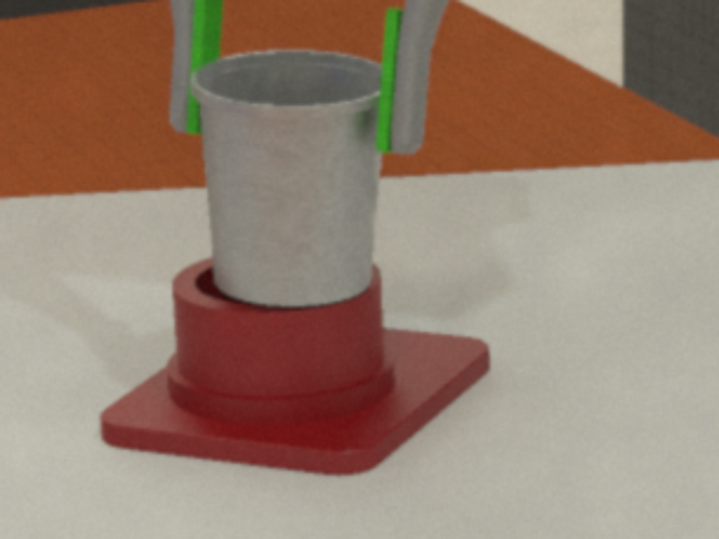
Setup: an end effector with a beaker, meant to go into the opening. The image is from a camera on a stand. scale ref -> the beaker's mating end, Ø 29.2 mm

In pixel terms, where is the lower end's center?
(292, 279)

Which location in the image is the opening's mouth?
(276, 278)

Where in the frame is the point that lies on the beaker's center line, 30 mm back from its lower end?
(292, 122)

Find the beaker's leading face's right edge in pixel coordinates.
(370, 279)

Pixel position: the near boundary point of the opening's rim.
(277, 304)

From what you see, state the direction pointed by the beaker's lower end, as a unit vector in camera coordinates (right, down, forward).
[0.00, 0.88, 0.48]

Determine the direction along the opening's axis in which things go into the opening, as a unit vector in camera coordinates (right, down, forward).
[0.04, 0.89, 0.46]

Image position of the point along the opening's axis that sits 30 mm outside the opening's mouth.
(268, 122)

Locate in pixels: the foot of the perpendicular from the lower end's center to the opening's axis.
(276, 271)

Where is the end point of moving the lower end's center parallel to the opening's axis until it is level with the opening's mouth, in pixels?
(293, 286)

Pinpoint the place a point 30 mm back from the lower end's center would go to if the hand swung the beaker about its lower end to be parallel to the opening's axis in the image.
(285, 121)

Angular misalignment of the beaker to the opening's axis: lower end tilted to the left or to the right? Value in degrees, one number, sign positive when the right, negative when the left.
-3

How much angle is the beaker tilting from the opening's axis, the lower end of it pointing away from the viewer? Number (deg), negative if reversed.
1

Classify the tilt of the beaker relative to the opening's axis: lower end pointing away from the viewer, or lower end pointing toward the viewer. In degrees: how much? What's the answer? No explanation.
away, 1 degree

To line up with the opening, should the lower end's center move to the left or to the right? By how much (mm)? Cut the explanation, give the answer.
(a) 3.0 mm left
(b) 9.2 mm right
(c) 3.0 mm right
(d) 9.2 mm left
a

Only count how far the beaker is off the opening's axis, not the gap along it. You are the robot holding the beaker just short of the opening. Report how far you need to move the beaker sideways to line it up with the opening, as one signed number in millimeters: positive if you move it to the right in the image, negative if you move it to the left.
-3.0 mm

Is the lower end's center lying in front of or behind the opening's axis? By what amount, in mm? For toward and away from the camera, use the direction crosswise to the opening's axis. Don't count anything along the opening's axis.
in front, 5.4 mm
